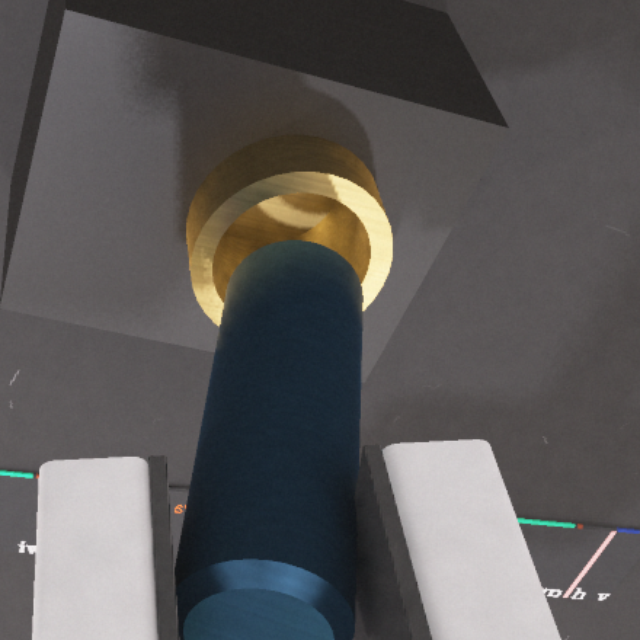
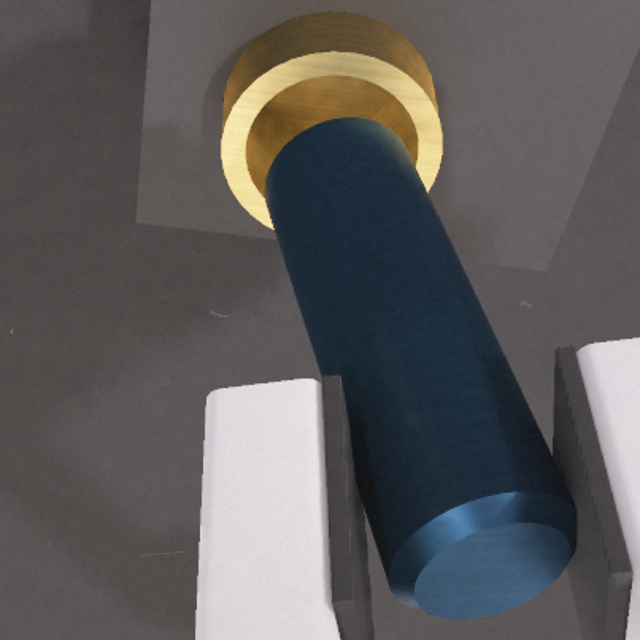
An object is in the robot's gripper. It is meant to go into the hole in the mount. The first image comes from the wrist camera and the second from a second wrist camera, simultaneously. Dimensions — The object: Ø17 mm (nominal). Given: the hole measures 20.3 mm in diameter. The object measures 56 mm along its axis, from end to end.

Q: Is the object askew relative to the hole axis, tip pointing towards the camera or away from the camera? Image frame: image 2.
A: Towards
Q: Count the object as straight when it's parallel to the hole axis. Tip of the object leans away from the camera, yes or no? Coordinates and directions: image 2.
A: No
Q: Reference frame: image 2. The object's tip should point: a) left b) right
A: b
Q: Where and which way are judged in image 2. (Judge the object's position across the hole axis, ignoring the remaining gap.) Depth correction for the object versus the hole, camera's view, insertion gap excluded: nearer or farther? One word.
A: farther
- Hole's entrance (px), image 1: [291, 264]
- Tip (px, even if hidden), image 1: [294, 293]
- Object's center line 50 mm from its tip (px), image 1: [263, 588]
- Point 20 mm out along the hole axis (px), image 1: [313, 364]
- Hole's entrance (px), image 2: [332, 154]
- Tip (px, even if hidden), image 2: [334, 174]
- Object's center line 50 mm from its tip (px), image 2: [470, 516]
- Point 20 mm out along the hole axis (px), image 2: [339, 262]
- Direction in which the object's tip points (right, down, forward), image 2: [-0.21, -0.75, 0.63]
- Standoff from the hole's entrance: 5 mm
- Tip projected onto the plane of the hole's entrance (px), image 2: [332, 148]
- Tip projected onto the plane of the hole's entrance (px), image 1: [289, 269]
